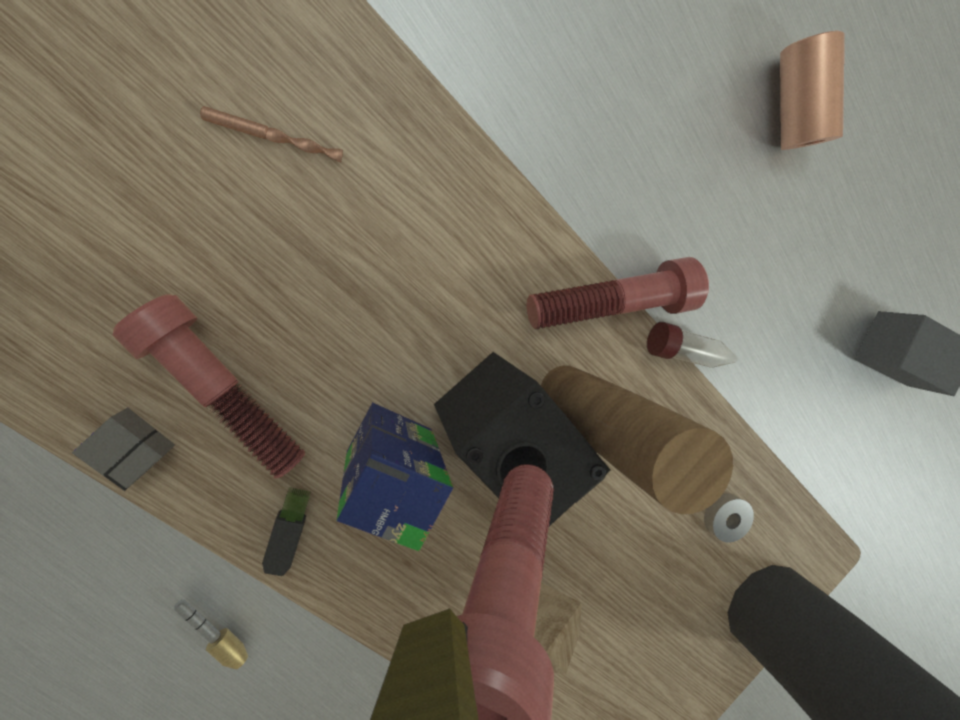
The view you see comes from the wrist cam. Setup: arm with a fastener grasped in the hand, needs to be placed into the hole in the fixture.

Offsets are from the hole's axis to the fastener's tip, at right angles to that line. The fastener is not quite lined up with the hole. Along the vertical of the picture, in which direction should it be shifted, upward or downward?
Upward
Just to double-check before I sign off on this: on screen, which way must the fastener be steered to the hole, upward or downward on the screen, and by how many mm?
Upward, 2.3 mm
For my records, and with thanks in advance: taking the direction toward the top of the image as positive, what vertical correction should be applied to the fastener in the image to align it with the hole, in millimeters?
+2.3 mm
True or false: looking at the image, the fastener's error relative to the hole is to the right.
False
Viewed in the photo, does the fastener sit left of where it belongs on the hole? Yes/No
Yes
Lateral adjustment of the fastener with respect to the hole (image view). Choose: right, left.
Right
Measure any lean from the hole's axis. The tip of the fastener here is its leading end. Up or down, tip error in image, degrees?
Up 4.8°
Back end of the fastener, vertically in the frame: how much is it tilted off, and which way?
4.8°, down
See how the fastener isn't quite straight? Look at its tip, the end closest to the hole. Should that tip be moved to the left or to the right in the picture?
Left
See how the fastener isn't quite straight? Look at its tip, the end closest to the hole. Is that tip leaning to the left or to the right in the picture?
Right
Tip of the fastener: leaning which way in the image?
Right
